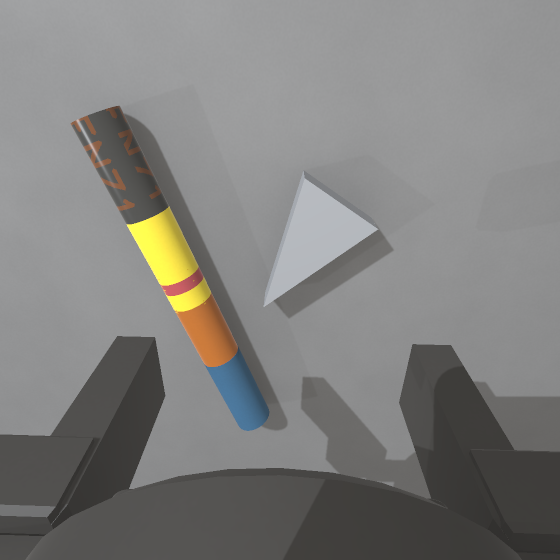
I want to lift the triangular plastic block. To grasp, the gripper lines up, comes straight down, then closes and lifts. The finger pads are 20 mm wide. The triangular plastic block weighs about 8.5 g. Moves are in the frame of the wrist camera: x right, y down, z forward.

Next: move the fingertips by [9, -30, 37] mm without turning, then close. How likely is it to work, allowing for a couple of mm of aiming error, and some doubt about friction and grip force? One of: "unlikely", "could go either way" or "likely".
could go either way
